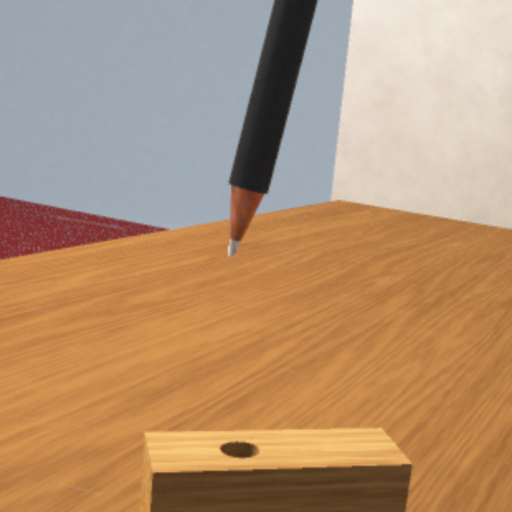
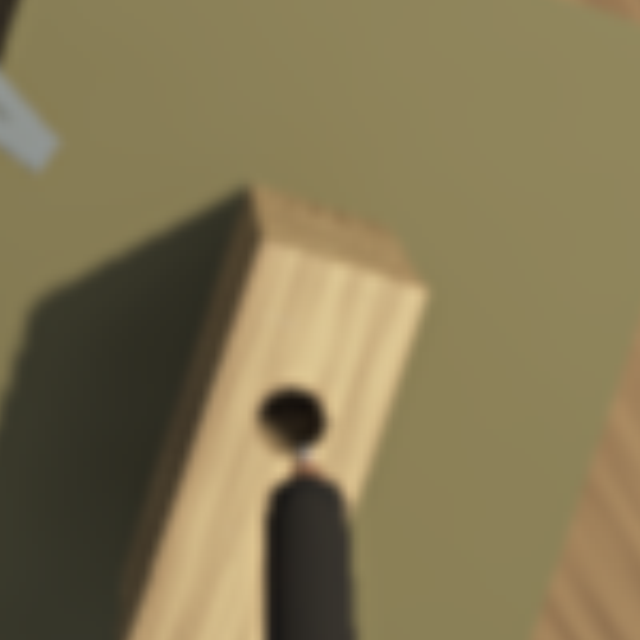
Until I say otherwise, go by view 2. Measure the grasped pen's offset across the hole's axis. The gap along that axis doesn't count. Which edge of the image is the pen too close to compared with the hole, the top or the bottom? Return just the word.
top
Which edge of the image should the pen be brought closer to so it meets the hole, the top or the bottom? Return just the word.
bottom
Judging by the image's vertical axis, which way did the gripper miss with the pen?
Up
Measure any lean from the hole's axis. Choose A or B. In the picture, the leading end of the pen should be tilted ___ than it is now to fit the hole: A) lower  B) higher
A
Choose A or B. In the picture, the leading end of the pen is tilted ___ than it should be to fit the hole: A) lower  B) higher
B
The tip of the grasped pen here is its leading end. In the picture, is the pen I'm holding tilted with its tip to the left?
No
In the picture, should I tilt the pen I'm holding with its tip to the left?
Yes
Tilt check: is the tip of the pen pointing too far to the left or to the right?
right
